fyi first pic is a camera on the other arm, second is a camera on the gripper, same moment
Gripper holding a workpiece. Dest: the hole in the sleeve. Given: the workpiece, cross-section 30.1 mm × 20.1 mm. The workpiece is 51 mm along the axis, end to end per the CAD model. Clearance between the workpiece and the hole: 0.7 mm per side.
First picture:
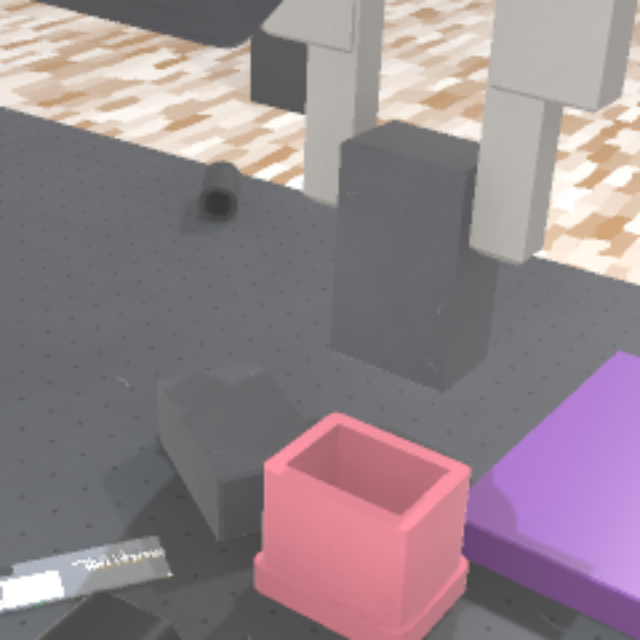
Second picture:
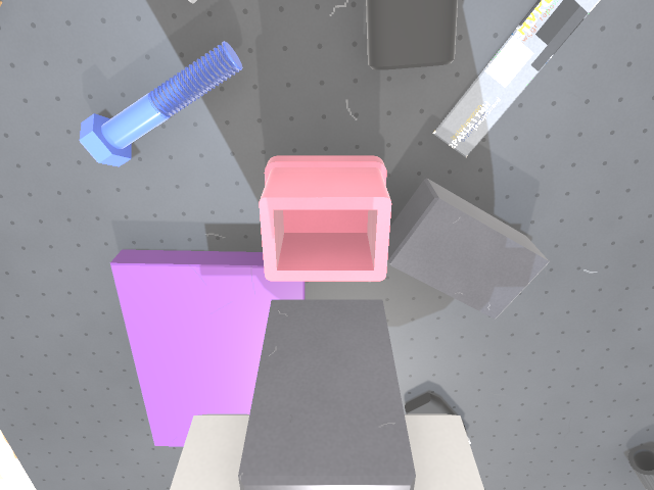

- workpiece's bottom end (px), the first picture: (408, 357)
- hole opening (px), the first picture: (367, 467)
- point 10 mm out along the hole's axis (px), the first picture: (370, 431)
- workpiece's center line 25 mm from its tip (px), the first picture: (417, 258)
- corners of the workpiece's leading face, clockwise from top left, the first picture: (336, 353), (379, 325), (480, 362), (440, 393)
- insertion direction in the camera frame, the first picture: [-0.06, 0.86, 0.50]
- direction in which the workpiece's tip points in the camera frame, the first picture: [-0.07, 0.87, 0.49]
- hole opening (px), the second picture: (325, 241)
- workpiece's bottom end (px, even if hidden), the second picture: (327, 326)
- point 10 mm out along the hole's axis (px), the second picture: (325, 257)
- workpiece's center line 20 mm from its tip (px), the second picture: (327, 380)
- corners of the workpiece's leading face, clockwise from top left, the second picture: (275, 300), (378, 300), (374, 350), (279, 350)
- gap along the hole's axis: 21.8 mm
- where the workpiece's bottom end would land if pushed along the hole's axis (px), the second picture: (327, 283)
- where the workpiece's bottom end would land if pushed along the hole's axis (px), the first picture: (402, 435)
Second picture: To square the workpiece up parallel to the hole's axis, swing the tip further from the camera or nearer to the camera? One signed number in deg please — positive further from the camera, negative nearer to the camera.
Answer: 1
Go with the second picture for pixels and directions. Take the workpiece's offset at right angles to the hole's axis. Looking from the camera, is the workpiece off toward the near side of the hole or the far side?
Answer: Far side
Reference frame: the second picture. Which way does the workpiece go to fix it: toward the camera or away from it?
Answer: Toward the camera, 15.7 mm.
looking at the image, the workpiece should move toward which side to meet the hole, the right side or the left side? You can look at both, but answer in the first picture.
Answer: the left side
